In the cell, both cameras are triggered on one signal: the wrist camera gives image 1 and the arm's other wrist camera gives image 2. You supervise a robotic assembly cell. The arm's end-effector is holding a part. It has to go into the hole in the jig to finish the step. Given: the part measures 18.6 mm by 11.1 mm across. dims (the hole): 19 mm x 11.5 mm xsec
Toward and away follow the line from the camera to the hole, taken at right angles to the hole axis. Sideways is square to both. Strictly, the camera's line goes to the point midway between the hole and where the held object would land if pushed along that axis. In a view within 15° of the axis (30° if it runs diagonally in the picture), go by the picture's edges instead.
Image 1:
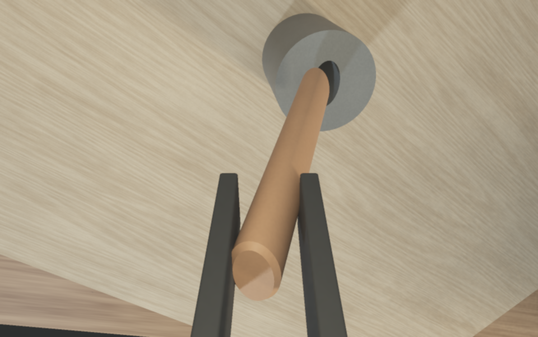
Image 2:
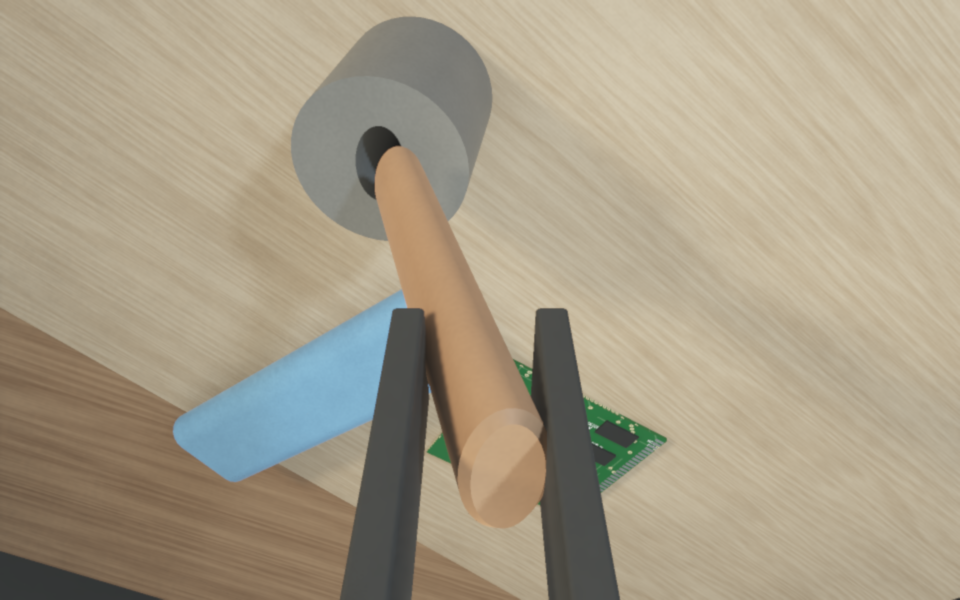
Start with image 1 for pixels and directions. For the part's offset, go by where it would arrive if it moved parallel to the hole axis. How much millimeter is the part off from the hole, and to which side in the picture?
6.3 mm to the left
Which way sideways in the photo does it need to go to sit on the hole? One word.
right
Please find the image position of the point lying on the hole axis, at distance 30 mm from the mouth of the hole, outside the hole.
(349, 113)
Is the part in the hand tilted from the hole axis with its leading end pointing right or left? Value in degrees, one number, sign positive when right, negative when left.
22
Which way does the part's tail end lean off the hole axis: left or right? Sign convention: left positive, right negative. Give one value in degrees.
22
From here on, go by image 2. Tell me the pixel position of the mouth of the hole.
(380, 164)
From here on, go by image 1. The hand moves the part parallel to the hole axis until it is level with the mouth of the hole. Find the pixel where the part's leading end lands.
(310, 83)
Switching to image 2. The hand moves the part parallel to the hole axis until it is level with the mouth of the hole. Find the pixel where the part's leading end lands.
(407, 169)
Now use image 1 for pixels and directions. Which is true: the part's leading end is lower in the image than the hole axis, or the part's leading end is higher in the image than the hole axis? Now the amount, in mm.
higher, 0.7 mm
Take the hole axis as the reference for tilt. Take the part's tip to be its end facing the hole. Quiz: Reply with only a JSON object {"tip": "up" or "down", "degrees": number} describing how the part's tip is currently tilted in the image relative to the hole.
{"tip": "up", "degrees": 7}
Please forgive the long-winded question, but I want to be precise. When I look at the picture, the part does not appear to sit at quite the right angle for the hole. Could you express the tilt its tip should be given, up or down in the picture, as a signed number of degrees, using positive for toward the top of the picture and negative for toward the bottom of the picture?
-7°
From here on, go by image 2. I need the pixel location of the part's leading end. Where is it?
(400, 185)
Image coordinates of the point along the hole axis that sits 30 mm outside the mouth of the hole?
(340, 238)
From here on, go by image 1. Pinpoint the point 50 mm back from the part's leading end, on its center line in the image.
(289, 168)
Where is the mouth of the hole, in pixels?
(325, 84)
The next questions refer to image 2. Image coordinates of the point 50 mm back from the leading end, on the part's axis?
(444, 305)
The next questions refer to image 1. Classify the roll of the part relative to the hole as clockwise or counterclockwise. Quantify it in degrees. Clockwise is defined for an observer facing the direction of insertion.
counterclockwise, 7°
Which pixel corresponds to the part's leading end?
(314, 89)
